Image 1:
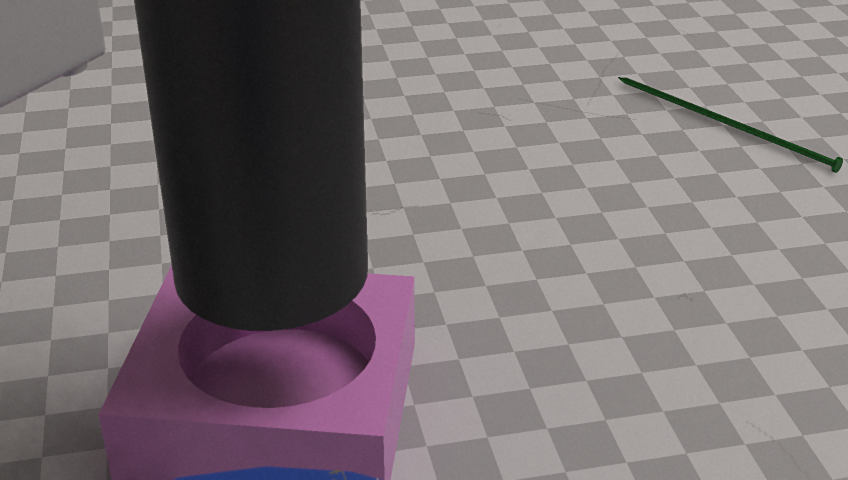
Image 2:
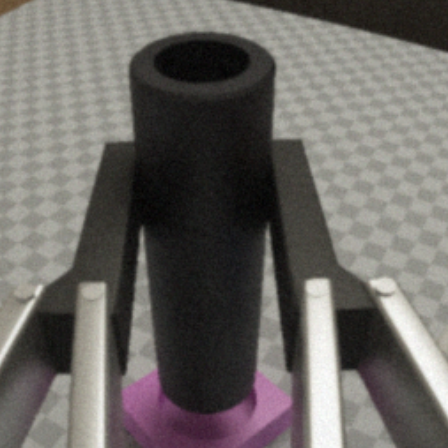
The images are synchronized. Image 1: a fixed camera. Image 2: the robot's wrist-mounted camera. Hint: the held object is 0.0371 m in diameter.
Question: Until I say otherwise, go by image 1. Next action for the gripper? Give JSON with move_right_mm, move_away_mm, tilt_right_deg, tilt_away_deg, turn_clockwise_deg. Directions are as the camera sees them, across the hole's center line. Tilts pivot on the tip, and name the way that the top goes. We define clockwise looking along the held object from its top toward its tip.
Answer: {"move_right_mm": -0.1, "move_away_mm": 0.0, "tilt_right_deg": 0, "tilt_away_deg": 0, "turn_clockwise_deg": 0}
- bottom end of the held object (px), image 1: [271, 271]
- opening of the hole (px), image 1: [277, 341]
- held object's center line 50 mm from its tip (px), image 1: [251, 30]
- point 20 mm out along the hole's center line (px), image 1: [270, 259]
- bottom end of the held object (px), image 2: [207, 373]
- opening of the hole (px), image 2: [207, 398]
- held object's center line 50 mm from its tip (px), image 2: [205, 285]
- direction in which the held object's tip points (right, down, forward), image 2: [0.02, 0.82, 0.58]
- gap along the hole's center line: 17 mm
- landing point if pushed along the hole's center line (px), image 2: [207, 398]
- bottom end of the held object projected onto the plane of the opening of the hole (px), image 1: [277, 341]
